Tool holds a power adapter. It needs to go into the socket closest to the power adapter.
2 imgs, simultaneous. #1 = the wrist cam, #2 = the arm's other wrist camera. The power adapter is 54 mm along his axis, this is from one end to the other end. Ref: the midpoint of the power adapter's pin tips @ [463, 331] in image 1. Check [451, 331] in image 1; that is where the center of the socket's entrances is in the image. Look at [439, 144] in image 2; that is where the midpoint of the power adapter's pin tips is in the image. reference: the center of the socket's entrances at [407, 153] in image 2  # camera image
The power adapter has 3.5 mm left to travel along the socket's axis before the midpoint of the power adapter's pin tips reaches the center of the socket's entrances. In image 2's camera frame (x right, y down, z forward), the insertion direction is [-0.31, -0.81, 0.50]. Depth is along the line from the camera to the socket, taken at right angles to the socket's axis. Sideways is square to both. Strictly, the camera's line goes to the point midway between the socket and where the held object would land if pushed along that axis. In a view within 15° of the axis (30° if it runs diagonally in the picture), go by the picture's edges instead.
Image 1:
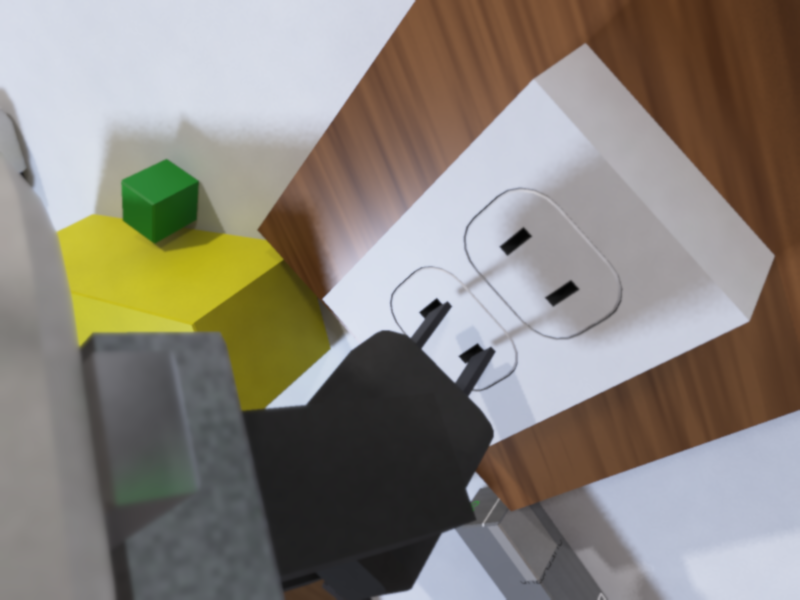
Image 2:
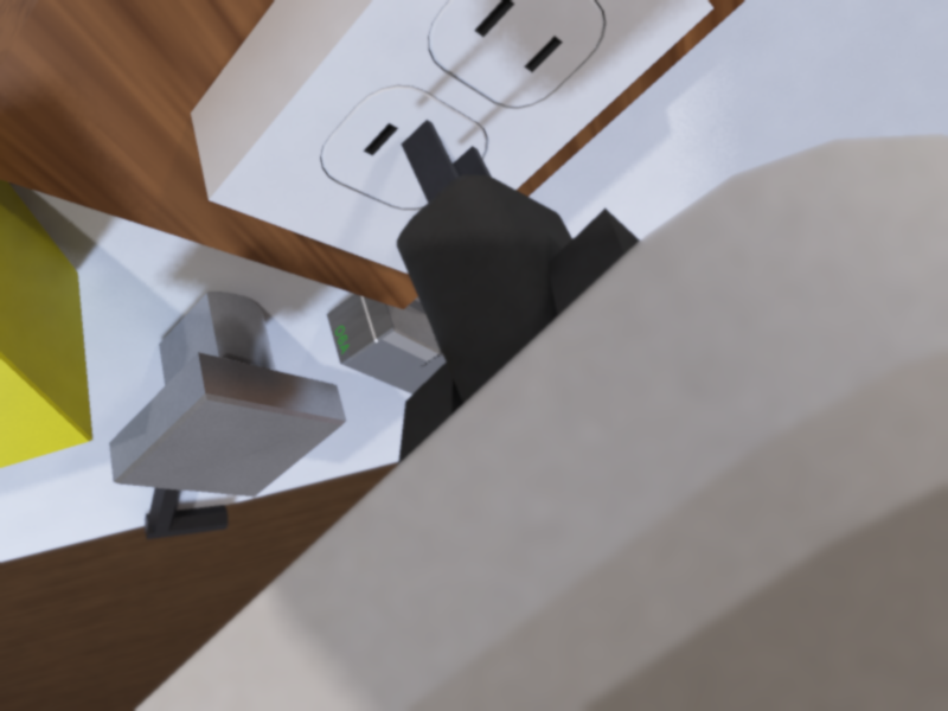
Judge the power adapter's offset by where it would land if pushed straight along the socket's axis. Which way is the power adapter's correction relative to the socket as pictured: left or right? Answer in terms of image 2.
Left

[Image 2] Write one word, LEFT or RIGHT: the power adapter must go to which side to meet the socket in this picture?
LEFT

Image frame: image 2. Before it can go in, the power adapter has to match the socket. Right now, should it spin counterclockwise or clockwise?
counterclockwise

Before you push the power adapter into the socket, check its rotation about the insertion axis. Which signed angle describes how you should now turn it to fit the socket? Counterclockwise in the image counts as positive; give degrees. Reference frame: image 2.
+3°

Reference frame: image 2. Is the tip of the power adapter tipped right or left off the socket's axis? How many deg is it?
left, 3°

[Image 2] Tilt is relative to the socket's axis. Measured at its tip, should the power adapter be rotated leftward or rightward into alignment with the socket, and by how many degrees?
Rightward, 3°

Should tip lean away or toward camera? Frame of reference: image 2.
away

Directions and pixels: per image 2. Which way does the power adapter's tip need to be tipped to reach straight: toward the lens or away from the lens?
Away from the lens, by 5°.

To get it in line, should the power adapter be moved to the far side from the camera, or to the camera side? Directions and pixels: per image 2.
To the far side from the camera, 2 mm.

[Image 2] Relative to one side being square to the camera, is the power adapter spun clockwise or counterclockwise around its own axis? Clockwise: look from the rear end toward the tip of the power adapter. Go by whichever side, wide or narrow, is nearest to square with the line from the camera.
counterclockwise
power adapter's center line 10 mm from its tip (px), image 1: [441, 362]
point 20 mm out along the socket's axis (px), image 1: [400, 386]
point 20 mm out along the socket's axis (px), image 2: [439, 236]
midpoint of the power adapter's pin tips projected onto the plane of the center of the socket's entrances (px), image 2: [433, 131]
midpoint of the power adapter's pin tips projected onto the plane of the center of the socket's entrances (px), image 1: [471, 322]
